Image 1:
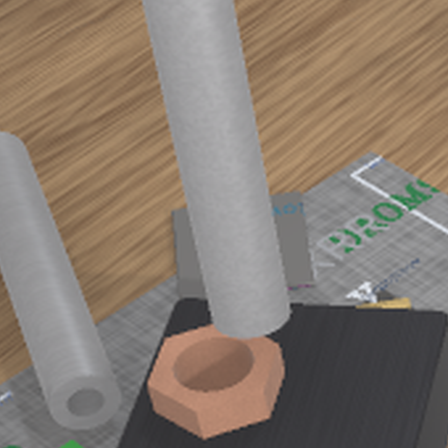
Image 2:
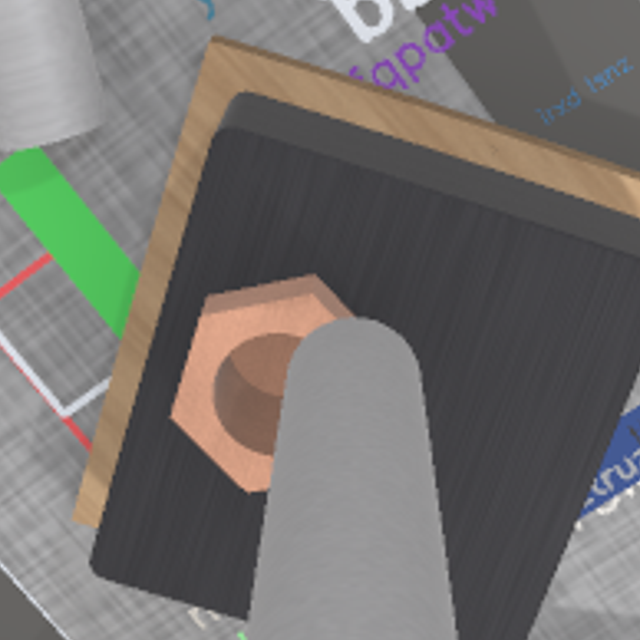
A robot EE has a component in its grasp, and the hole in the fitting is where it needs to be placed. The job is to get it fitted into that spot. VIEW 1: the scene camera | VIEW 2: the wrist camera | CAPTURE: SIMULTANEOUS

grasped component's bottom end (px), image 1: (251, 315)
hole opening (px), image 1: (213, 364)
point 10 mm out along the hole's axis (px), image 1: (206, 335)
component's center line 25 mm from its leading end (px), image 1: (235, 233)
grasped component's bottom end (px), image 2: (353, 382)
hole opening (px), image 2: (278, 395)
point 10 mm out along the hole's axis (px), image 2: (274, 420)
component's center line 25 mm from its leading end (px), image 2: (353, 433)
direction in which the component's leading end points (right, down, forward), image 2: [0.00, -0.29, 0.96]
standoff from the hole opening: 9 mm
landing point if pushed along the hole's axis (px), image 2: (354, 360)
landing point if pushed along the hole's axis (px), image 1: (257, 342)
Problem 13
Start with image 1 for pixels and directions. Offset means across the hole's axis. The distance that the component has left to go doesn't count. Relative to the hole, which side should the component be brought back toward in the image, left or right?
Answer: Left
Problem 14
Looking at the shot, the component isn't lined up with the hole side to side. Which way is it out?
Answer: Right
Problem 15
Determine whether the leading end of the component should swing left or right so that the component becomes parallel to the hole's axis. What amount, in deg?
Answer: 1° right
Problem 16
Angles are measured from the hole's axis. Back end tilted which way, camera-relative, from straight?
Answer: Away from the camera.
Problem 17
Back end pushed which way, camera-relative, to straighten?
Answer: Toward the camera.
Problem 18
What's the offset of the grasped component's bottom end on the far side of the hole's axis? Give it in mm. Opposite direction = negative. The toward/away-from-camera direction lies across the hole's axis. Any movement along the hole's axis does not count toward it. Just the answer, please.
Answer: 5
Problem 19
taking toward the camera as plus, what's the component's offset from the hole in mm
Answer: -5 mm
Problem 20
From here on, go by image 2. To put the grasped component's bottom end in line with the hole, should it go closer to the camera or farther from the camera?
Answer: farther
